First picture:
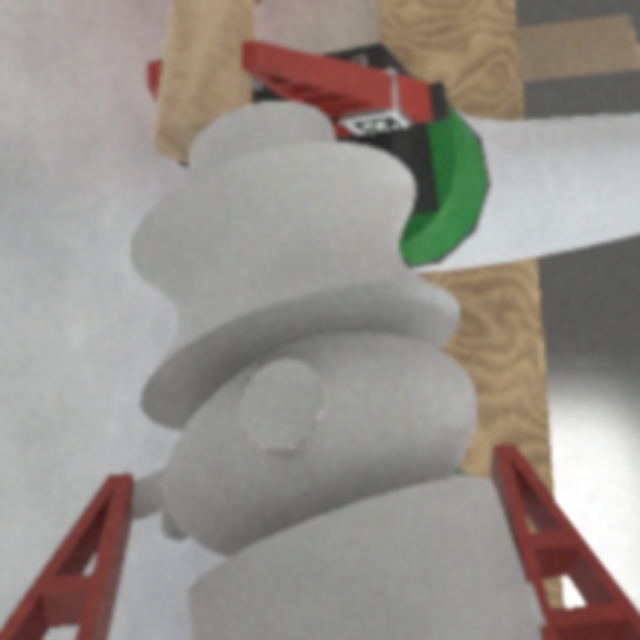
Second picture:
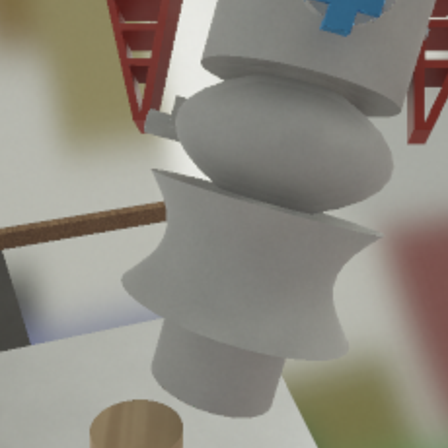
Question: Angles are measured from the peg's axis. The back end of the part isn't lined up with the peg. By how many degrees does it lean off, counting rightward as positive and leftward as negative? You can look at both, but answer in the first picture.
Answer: +11°
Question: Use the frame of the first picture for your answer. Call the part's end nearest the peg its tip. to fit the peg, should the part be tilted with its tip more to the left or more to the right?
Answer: right
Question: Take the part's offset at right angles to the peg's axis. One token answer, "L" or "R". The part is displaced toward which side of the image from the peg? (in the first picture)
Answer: R
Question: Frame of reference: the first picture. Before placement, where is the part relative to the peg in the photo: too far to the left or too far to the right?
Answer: It's too far to the right.
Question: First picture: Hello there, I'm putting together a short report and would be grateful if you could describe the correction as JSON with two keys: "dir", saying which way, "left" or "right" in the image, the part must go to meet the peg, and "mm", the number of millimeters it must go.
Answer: {"dir": "left", "mm": 12.3}
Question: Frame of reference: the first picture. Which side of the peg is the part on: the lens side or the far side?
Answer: the lens side
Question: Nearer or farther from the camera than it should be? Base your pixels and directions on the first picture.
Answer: nearer
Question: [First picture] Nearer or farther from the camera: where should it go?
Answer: farther
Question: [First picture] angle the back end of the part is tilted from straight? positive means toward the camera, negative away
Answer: +11°
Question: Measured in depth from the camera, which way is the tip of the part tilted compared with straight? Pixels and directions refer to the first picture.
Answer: Away from the camera
